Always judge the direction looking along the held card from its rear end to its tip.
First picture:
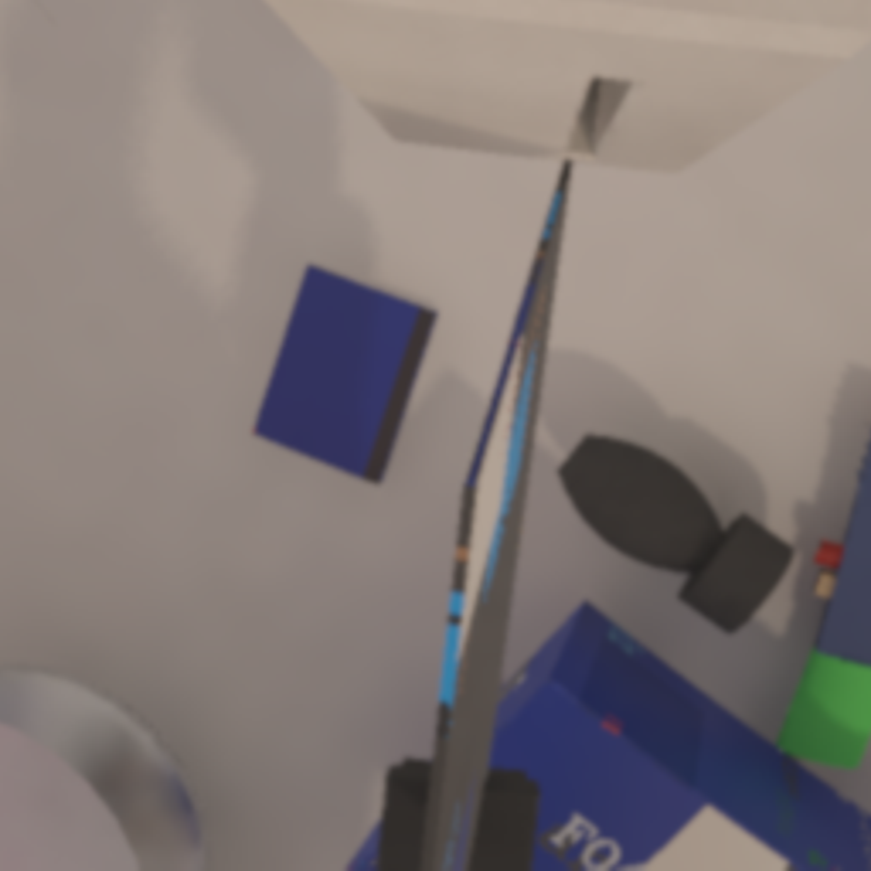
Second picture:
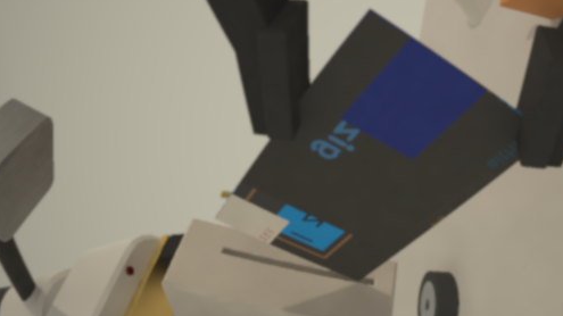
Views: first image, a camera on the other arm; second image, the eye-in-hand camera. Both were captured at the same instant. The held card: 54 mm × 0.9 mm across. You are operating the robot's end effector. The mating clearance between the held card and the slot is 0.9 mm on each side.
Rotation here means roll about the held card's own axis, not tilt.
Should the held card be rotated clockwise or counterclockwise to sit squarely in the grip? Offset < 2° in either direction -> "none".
Clockwise

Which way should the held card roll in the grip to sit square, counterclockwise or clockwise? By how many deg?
Clockwise, 4.5°
